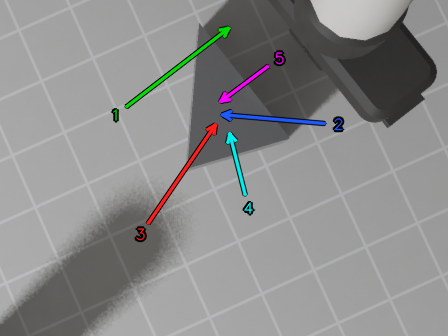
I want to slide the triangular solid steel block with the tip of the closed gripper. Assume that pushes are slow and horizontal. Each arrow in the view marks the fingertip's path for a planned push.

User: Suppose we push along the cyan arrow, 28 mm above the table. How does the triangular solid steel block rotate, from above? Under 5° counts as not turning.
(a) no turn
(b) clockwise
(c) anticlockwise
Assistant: a
